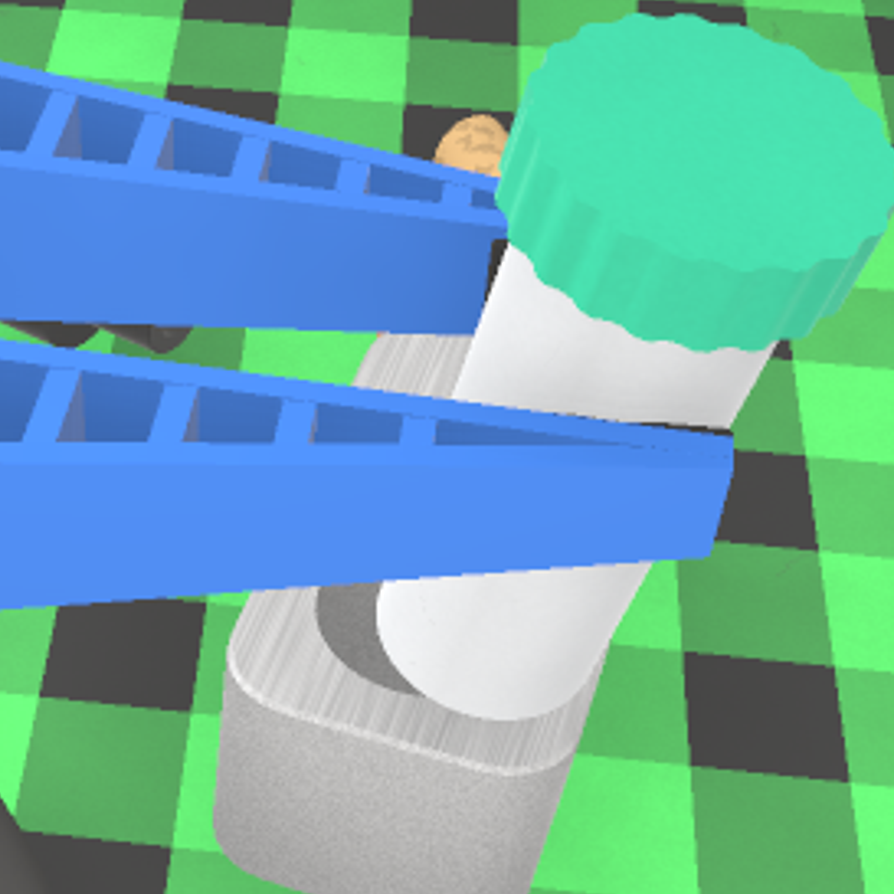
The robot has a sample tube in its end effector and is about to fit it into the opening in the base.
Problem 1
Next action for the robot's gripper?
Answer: Swing the sample tube's tail end 7° left and 4° to the far side, pivoting on its tip. Shift the sample tube 7.1 mm left and 8.5 mm to the far side. Then slide it straight in.
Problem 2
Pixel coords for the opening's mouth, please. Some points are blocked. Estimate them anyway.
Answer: (425, 614)
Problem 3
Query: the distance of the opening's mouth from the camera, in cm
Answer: 22.5 cm
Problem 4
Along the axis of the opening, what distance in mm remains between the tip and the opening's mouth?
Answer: 7.4 mm
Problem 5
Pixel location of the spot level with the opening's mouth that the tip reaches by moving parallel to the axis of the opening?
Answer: (472, 676)
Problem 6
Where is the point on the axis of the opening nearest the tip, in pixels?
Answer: (434, 570)
